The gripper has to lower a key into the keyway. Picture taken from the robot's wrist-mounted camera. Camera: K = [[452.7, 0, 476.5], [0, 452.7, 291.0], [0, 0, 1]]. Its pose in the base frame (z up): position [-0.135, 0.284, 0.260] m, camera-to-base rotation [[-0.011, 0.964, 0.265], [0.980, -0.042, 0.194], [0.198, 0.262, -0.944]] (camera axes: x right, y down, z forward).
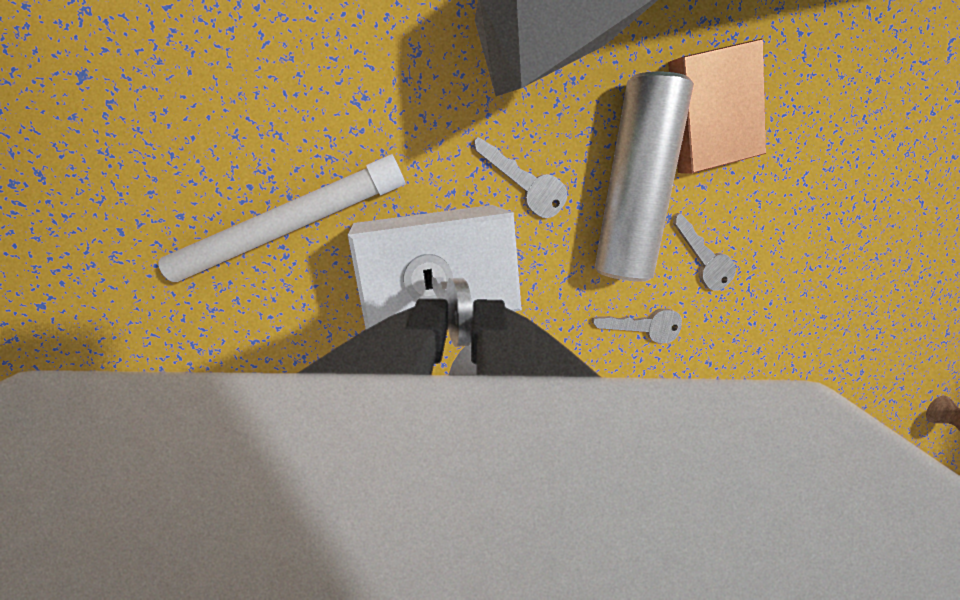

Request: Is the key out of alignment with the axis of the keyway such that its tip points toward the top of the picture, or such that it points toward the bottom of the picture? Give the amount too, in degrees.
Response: 1.1° down
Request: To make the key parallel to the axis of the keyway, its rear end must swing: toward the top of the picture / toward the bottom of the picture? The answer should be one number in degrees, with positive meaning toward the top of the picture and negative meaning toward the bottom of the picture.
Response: -1.1
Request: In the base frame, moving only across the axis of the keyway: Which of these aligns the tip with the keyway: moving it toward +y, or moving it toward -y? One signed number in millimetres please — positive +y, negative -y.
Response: -1.9
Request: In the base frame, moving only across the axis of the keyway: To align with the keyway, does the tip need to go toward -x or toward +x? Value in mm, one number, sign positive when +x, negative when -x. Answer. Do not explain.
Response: 1.6
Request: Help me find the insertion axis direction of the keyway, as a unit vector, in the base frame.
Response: [0.00, 0.00, -1.00]
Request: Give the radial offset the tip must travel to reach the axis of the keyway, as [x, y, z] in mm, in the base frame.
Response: [1.6, -1.9, 0.0]
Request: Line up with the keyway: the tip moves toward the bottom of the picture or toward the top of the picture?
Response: down
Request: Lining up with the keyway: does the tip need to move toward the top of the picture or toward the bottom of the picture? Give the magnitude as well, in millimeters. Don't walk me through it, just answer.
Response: 1.6 mm down
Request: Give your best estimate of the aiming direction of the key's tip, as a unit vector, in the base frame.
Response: [0.02, -0.04, -1.00]
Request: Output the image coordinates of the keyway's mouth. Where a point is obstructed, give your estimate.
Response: (428,279)
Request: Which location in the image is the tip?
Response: (435,279)
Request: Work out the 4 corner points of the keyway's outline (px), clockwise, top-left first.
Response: (422,269), (431,268), (434,288), (425,290)
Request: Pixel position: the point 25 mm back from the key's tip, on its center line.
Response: (447,296)
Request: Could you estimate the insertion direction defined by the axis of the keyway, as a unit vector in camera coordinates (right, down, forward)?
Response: [-0.20, -0.26, 0.94]
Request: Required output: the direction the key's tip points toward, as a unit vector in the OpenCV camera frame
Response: [-0.24, -0.24, 0.94]
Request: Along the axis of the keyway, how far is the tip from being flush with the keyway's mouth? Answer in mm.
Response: Can't tell exactly when looking along the axis: about 0 to 17 mm. A side view would help.
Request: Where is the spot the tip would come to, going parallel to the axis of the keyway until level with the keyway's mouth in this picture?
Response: (433,275)
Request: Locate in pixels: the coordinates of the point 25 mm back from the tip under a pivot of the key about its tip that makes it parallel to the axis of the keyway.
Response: (444,297)
